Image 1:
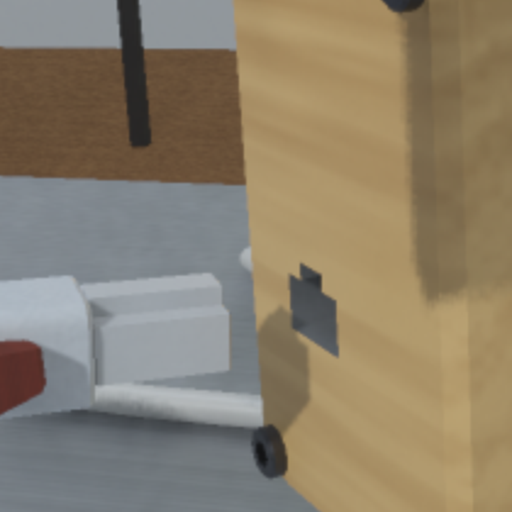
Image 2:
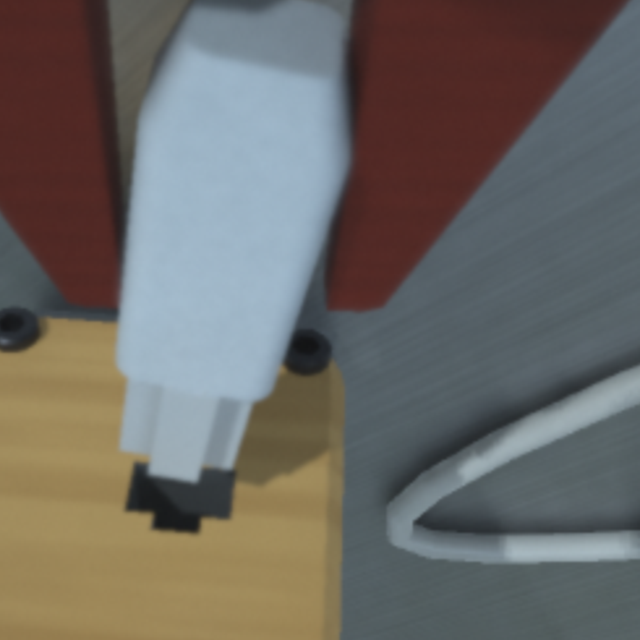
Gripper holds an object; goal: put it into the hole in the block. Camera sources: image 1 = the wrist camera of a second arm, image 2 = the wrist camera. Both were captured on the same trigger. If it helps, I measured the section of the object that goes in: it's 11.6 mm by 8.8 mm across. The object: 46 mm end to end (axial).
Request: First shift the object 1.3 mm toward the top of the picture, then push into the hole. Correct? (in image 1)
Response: Not yet. That move goes the wrong way. Tilt the object's rear end 6.9° toward the bottom of the picture and 7.0° to the near side, pivoting on its tip. Move the object 1.3 mm toward the bottom of the picture. Then guide it straight in.
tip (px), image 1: [218, 325]
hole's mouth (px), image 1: [313, 314]
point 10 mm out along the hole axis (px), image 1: [235, 333]
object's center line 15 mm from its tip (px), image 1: [84, 339]
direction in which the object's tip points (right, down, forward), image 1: [0.93, -0.07, 0.37]
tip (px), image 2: [179, 435]
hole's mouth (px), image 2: [181, 490]
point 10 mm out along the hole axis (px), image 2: [178, 436]
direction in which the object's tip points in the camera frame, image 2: [-0.17, 0.54, 0.82]
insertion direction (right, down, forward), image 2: [-0.02, 0.62, 0.79]
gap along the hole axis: 11.8 mm
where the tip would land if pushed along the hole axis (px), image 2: [182, 499]
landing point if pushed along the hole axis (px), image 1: [311, 303]
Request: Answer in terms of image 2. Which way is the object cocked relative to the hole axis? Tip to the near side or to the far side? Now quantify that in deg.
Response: far side, 5.3°
